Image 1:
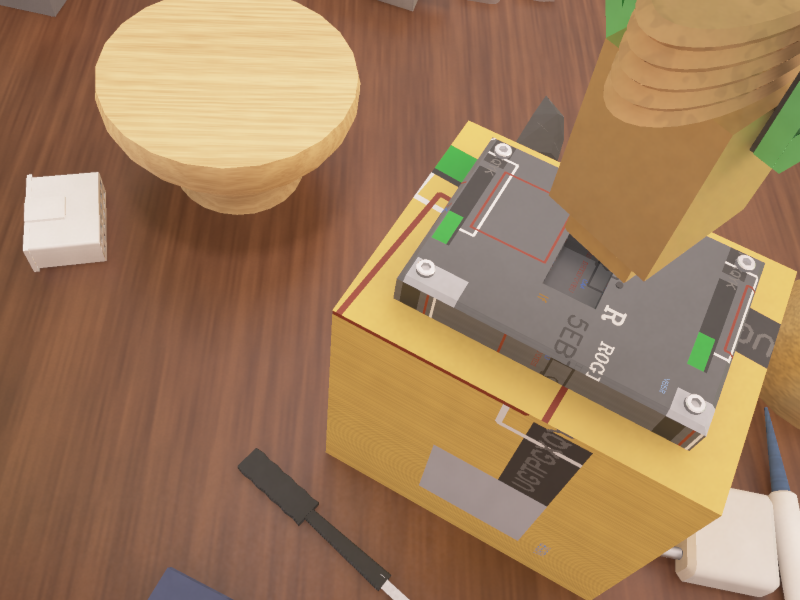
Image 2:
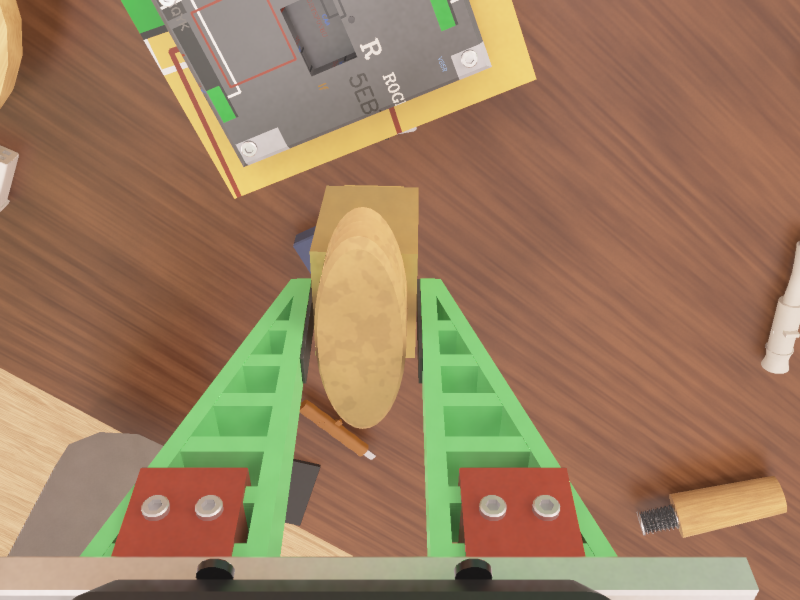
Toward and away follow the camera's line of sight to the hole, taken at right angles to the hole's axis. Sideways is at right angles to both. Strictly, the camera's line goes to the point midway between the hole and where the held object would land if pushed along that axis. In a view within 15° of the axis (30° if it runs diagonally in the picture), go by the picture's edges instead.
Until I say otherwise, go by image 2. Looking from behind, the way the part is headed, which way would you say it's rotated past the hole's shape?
Clockwise.

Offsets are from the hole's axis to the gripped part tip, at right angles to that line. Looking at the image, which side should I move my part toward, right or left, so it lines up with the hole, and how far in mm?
Left, 23.9 mm

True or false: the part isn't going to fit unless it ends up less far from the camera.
True
